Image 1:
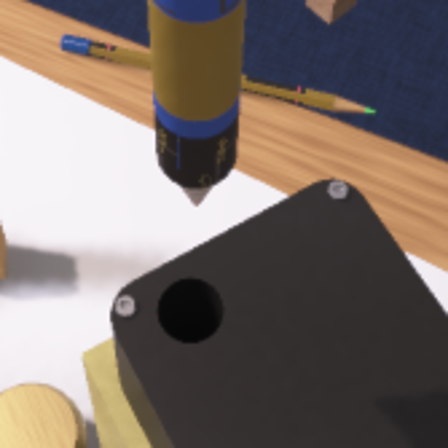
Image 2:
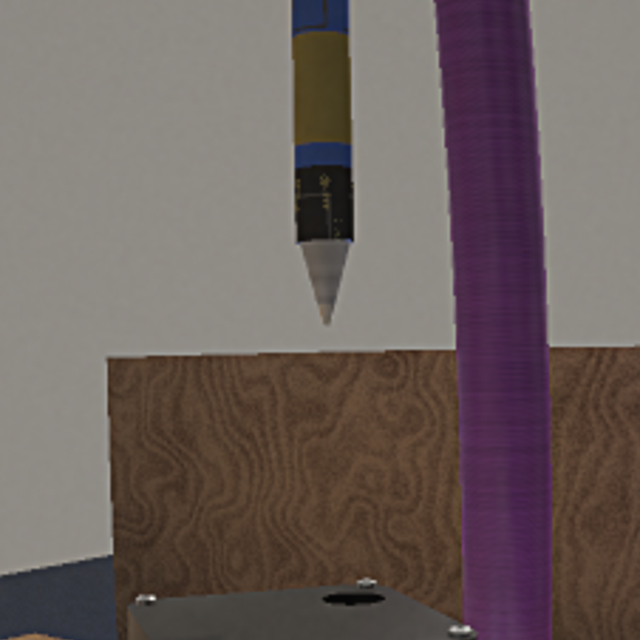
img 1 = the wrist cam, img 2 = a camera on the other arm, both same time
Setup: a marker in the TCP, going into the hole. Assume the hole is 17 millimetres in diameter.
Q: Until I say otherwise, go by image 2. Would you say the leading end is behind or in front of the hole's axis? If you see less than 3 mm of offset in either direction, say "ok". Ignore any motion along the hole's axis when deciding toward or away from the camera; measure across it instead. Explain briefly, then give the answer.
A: Image 2: leading end at (326, 325), hole at (353, 598)
Image 1: leading end at (196, 203), hole at (190, 310)
Let g be the gap along the axis, d the offset away from image 2's camera, and s the offset to the right in image 2
s ≈ -5.6 mm
In image 2 it looks 70.6 mm out along the axis: 0.98 g + 0.2 d = 70.6
In image 1 it looks 1.5 mm across the axis (right is positive): -0.98 d - 0.19 s = 1.5
Solving: g = 72.1 mm, d = -0.4 mm
Answer: ok
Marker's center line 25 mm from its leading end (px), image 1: (196, 143)
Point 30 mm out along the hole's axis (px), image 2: (351, 486)
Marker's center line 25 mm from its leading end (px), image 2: (324, 230)
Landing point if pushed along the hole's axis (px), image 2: (332, 599)
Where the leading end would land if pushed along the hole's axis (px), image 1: (196, 331)
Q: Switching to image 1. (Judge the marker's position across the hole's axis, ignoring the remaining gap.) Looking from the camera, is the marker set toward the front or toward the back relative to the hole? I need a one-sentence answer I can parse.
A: It is set toward the front.
